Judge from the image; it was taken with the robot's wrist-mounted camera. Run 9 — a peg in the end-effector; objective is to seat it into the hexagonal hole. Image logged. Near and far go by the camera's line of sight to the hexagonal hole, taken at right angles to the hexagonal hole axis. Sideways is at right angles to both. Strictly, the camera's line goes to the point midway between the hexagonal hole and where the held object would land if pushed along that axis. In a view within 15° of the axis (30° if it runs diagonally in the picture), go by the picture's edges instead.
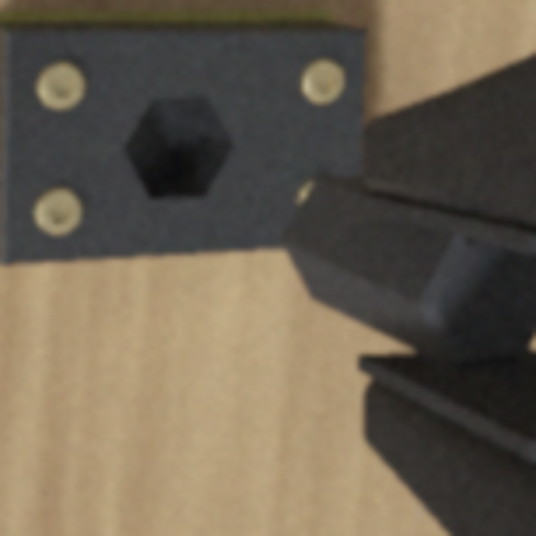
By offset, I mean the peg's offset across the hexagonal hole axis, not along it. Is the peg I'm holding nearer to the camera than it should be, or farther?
It's nearer than it should be.
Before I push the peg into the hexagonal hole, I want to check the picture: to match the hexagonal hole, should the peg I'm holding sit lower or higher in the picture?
higher
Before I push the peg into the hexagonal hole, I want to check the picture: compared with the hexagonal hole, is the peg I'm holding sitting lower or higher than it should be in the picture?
lower
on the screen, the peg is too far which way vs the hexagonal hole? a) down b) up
a
